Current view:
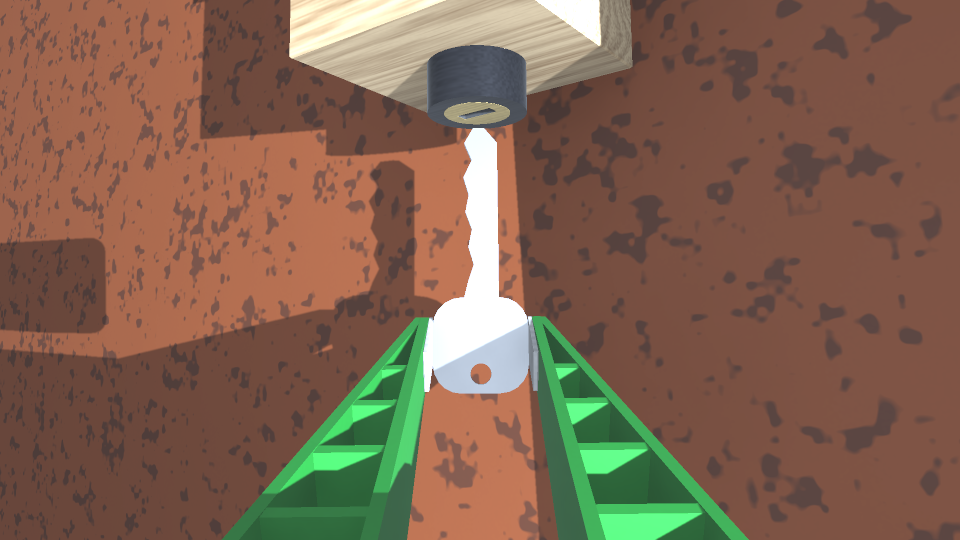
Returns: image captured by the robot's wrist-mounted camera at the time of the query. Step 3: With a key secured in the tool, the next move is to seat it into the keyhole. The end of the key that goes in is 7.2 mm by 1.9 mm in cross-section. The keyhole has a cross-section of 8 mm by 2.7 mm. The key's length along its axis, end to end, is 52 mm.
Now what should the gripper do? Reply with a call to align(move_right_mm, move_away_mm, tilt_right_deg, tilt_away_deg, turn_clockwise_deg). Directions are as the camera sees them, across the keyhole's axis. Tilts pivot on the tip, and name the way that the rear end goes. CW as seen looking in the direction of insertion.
align(-0.2, -0.2, 0, 0, -36)

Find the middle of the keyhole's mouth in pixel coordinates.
(477,113)

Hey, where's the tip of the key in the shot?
(478,129)

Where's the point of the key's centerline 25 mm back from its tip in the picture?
(479,253)

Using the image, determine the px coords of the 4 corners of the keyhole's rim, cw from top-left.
(457,115), (489,107), (497,111), (465,119)

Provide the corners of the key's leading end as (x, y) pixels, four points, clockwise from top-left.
(472,128), (483,128), (483,131), (473,131)

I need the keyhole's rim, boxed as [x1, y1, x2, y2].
[457, 107, 497, 119]

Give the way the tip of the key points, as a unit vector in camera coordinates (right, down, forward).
[-0.01, -0.99, 0.12]

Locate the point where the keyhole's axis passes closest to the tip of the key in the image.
(477,129)

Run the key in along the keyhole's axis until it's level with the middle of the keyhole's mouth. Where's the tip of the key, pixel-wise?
(478,113)
